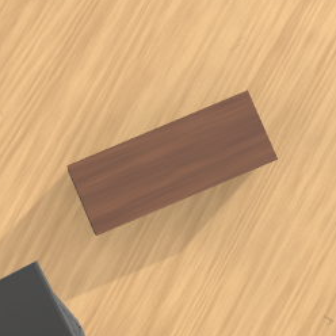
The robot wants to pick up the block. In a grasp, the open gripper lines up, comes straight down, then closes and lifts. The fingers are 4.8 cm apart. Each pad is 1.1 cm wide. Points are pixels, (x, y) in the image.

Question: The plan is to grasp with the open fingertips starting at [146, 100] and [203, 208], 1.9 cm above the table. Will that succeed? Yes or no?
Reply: Yes
